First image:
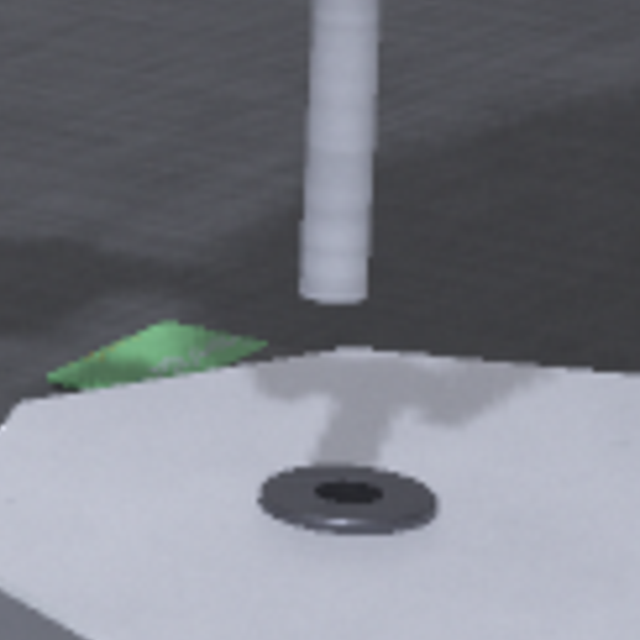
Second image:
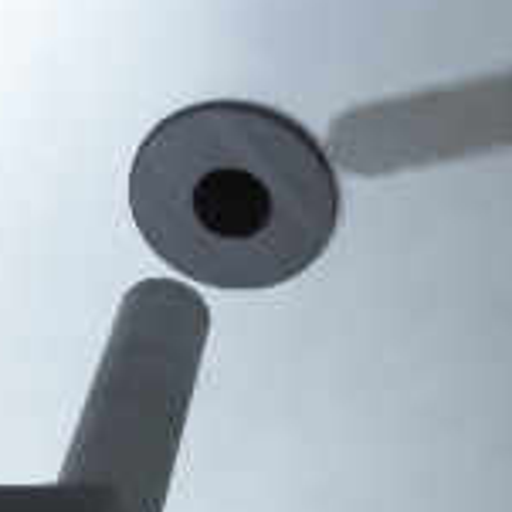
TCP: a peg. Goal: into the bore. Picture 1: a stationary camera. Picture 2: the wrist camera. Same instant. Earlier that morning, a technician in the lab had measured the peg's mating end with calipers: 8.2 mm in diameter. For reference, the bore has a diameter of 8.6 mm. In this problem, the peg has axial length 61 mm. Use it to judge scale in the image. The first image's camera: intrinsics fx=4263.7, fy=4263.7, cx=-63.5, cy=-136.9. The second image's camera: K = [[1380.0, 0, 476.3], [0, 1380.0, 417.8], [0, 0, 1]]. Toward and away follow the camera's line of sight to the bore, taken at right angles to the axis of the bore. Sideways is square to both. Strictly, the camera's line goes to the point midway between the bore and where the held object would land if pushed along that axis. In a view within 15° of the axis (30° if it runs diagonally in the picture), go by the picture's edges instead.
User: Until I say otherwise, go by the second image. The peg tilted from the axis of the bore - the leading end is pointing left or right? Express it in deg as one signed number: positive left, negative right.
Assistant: 0
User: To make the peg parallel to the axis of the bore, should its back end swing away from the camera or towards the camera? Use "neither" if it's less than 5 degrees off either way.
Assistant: neither
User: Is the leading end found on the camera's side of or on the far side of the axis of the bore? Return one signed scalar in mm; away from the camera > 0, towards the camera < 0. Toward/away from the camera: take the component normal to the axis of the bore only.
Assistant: -1.3
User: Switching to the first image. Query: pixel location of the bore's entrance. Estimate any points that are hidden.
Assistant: [348, 492]
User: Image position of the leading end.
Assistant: [333, 293]
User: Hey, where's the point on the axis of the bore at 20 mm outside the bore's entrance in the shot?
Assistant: [356, 336]
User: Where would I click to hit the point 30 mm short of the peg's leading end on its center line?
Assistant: [344, 53]
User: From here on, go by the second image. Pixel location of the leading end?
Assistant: [165, 316]
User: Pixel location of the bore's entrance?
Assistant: [232, 203]
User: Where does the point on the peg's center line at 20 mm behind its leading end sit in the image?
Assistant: [123, 452]
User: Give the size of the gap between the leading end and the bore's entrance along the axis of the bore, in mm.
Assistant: 25.8 mm
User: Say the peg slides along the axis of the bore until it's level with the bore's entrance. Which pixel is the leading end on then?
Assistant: [205, 184]
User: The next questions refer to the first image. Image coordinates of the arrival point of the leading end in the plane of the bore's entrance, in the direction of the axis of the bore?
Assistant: [323, 495]
